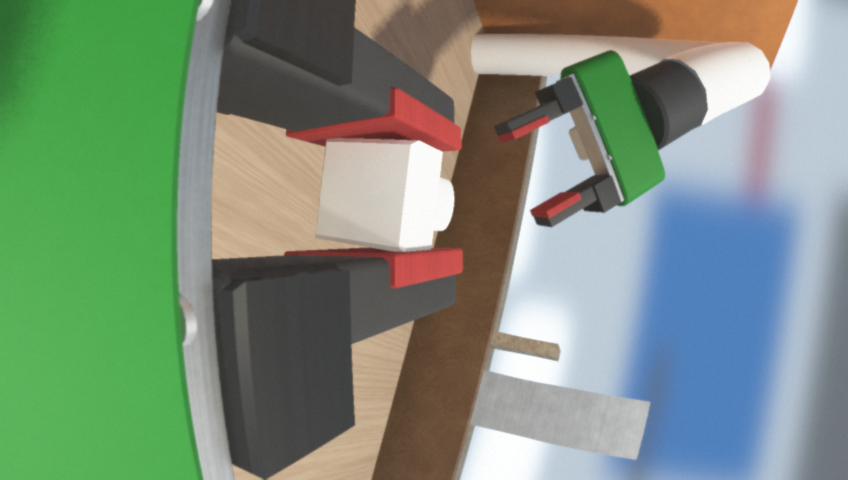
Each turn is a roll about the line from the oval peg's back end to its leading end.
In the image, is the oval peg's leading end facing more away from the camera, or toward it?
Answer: Away
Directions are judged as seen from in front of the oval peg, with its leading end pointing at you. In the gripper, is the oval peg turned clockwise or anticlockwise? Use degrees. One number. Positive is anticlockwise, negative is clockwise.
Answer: 8
